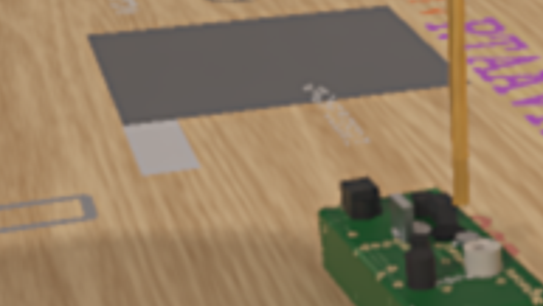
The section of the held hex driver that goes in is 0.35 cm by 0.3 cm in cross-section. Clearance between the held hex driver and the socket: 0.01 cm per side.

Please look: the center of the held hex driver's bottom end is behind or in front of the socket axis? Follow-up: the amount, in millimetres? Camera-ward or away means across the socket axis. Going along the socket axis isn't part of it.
4 mm behind

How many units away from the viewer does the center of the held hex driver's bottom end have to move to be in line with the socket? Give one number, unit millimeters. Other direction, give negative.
-4

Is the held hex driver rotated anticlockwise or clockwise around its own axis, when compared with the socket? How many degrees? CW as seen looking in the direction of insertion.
Unclear from this view: probably between 41° clockwise and 33° anticlockwise. I'd look again from closer, or from another side.

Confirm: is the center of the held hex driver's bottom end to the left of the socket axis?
yes

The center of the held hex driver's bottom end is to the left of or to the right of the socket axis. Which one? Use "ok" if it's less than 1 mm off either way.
left

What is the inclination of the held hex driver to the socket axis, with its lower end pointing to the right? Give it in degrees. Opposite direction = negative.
-2

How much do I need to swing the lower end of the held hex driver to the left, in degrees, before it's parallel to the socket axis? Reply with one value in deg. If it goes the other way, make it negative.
-2
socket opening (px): (482, 246)
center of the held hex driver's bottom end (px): (461, 203)
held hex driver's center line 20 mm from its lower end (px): (458, 107)
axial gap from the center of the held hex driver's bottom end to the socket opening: 7 mm
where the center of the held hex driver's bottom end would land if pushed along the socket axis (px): (463, 238)
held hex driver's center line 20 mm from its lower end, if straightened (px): (455, 107)
